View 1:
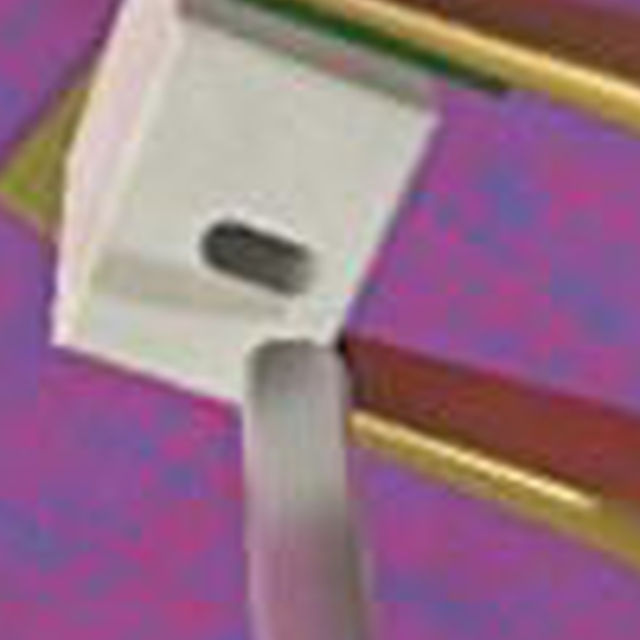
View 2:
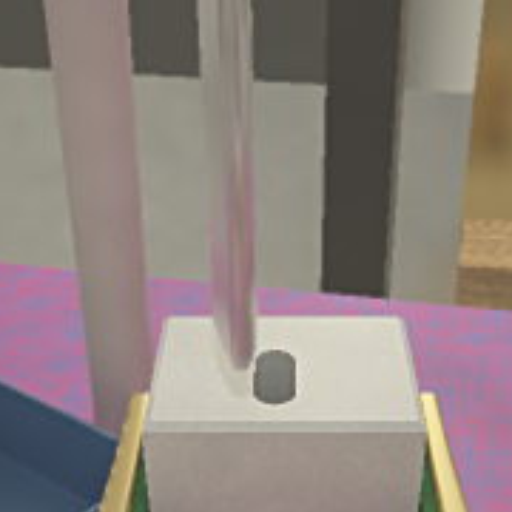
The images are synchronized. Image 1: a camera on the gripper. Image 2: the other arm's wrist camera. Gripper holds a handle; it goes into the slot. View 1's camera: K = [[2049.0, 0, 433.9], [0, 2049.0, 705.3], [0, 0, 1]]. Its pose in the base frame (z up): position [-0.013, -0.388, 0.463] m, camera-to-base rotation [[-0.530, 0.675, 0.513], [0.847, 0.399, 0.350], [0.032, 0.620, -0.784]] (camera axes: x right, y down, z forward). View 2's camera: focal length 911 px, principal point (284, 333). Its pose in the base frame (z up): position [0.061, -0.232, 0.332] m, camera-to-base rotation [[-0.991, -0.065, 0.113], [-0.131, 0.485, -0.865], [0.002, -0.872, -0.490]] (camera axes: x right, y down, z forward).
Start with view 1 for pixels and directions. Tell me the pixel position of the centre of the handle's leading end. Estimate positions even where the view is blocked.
(291, 349)

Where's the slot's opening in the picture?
(261, 259)

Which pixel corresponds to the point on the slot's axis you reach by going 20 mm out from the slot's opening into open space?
(268, 354)

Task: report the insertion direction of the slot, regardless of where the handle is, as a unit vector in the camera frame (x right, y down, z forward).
[-0.10, -0.64, 0.76]

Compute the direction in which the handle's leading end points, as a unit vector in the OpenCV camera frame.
[-0.10, -0.64, 0.76]

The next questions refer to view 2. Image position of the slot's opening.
(274, 376)

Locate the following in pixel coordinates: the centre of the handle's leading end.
(236, 357)

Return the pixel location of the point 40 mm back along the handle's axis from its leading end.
(225, 74)

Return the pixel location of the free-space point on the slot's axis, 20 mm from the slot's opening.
(274, 258)

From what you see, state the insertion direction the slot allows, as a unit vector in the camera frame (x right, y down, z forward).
[0.00, 0.83, 0.55]

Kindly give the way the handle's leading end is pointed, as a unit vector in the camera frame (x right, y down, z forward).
[0.00, 0.83, 0.55]

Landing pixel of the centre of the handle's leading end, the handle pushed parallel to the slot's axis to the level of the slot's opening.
(237, 397)

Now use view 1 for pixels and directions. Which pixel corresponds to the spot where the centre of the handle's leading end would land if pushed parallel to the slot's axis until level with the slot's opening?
(288, 316)

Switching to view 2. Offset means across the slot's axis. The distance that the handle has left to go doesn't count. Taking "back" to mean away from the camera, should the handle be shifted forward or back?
back

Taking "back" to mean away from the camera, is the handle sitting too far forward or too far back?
too far forward

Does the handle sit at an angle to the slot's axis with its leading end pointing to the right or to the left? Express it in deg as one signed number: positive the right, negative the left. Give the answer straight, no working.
0

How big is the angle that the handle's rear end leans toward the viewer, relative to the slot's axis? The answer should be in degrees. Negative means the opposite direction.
0

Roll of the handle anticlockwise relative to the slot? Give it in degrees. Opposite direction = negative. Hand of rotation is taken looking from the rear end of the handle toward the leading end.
19
